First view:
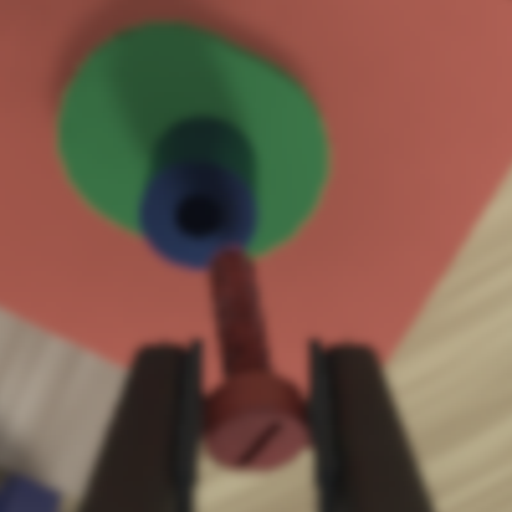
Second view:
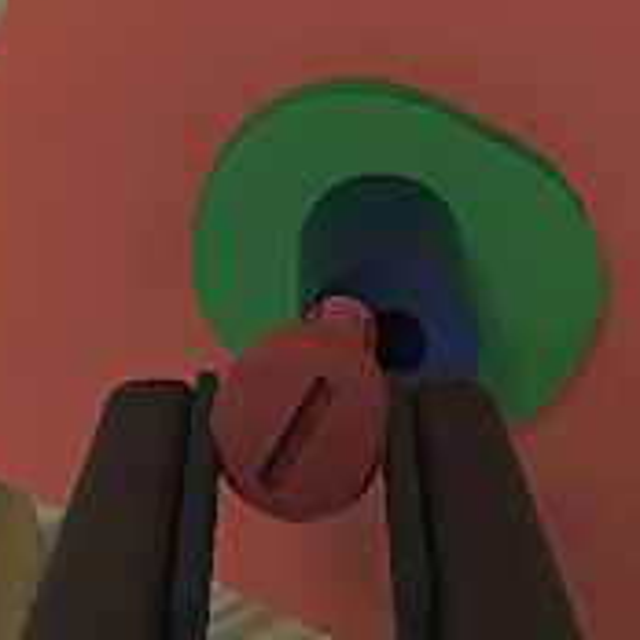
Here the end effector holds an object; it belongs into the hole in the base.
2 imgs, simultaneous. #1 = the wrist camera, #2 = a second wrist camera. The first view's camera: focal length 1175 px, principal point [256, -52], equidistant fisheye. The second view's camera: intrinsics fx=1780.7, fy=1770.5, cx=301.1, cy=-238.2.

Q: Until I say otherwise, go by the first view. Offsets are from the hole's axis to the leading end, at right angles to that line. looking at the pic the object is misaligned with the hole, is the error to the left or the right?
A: to the right

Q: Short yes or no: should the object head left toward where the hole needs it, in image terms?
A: Yes

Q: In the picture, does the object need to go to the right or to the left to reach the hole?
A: It needs to go to the left.

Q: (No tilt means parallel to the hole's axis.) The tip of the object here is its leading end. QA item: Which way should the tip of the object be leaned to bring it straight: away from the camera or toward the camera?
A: The tip should be leaned 15.2° away from the camera.

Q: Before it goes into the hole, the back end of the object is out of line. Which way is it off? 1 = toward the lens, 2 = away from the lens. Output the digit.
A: 2

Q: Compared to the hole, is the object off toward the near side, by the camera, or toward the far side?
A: Toward the far side, 3 mm.

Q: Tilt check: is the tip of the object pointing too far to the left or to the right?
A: left
